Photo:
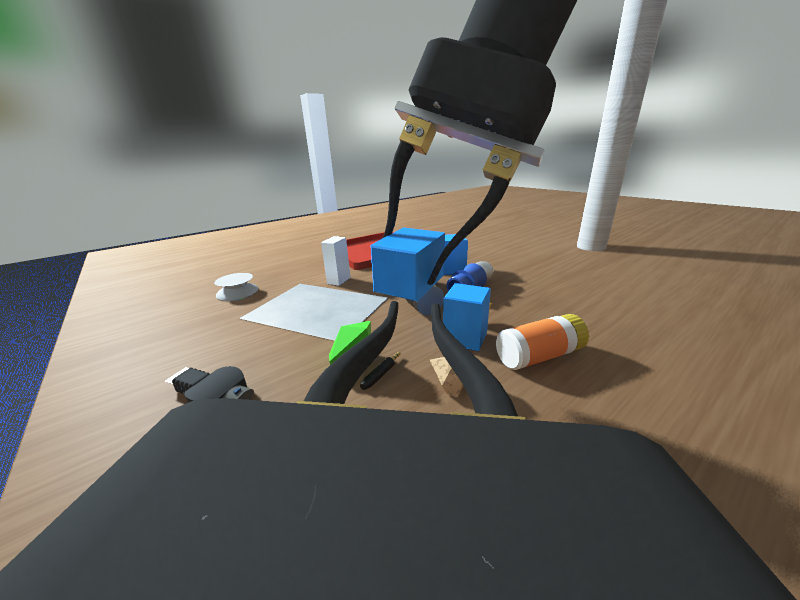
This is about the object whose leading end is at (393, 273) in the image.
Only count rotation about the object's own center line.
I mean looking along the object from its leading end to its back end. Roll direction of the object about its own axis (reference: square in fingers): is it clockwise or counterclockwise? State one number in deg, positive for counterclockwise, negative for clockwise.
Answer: 17
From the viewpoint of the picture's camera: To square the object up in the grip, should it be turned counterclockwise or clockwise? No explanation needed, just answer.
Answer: clockwise
